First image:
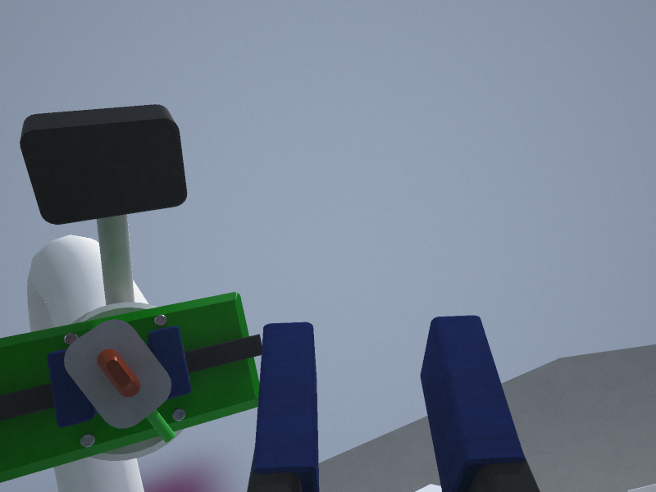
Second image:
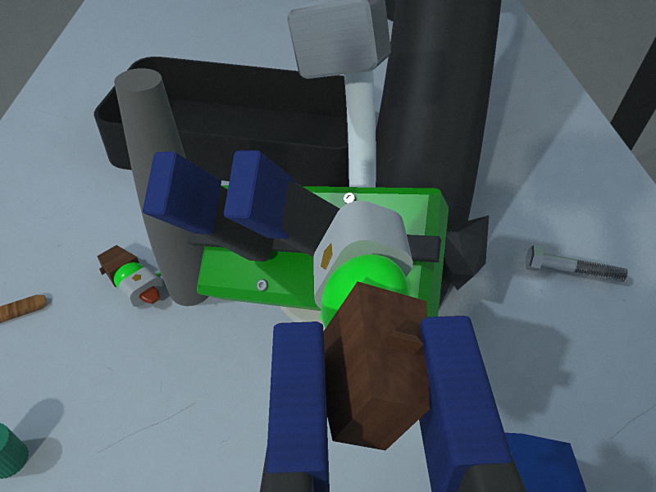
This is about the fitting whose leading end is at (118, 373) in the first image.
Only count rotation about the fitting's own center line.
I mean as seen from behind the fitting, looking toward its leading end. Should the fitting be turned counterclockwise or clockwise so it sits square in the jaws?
counterclockwise
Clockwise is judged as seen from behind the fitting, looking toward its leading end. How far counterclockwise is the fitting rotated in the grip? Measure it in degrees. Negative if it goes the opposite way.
-25
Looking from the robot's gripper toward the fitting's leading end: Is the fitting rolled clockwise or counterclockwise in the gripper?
clockwise
